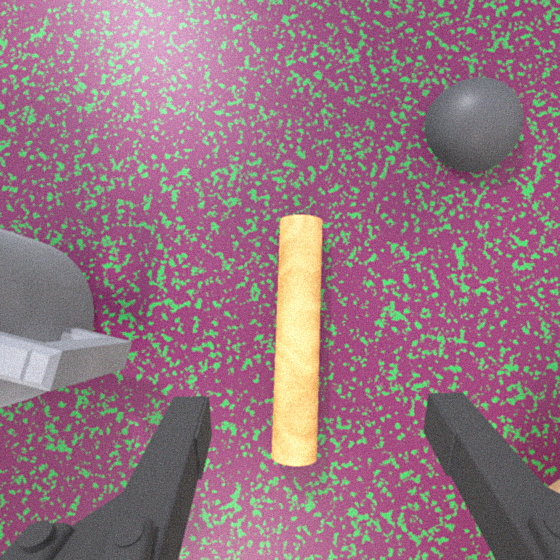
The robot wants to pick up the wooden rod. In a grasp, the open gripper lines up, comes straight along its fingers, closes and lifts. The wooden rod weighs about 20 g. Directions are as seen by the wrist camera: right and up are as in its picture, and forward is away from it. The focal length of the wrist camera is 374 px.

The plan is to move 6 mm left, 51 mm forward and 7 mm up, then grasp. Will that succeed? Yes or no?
No
